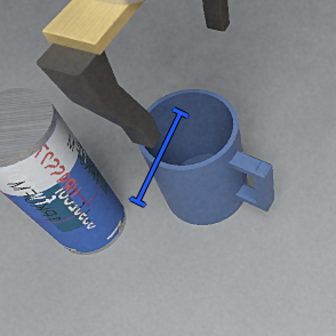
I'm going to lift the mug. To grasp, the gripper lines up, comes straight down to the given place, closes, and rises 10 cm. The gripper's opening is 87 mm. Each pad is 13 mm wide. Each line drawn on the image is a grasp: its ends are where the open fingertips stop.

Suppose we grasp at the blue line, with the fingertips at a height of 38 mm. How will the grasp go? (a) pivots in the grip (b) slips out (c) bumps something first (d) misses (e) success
b
